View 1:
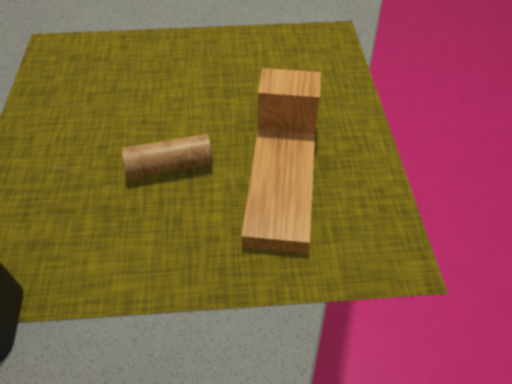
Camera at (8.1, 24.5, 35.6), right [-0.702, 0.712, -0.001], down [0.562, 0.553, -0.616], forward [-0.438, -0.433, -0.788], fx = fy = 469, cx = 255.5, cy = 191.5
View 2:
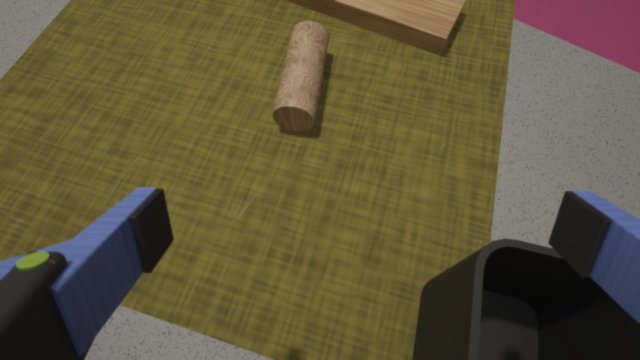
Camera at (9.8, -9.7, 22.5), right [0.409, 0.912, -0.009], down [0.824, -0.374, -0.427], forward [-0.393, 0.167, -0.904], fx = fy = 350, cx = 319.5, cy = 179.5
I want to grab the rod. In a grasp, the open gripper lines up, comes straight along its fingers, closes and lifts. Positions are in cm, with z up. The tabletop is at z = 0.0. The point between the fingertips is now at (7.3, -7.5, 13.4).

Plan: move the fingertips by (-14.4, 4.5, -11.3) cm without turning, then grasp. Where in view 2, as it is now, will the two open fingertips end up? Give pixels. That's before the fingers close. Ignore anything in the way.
(241, 76) and (382, 76)

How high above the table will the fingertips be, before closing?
2.1 cm

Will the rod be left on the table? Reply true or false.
false

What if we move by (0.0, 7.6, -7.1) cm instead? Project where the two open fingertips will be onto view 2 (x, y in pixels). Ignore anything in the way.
(378, 202) and (592, 204)

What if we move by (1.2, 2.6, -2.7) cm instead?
(283, 239) and (592, 242)

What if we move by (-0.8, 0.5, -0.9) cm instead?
(190, 197) and (532, 200)

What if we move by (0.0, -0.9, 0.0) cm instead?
(137, 227) and (528, 230)

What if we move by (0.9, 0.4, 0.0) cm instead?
(191, 239) and (590, 242)

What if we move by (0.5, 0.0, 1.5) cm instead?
(149, 212) and (610, 215)

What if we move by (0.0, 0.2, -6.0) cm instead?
(230, 259) and (475, 261)

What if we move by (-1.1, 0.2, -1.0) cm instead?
(179, 191) and (516, 193)
